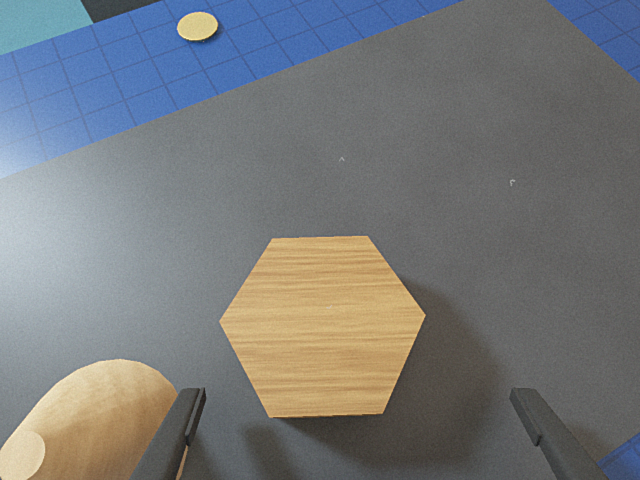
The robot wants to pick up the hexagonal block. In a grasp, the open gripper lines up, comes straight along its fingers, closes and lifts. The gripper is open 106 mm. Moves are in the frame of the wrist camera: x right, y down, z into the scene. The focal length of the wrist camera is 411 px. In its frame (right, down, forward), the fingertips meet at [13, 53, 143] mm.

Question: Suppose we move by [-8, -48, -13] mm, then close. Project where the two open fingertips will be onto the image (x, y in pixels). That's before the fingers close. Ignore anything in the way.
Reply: [168, 257] and [503, 257]

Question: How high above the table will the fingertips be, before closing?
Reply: 48 mm

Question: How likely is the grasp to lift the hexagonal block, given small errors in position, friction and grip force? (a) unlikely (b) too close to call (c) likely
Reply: a

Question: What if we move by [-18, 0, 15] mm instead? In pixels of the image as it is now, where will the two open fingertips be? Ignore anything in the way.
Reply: [169, 378] and [445, 378]

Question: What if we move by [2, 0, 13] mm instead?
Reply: [220, 380] and [499, 380]

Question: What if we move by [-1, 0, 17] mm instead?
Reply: [214, 376] and [486, 376]

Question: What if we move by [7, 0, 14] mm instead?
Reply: [234, 378] and [511, 378]
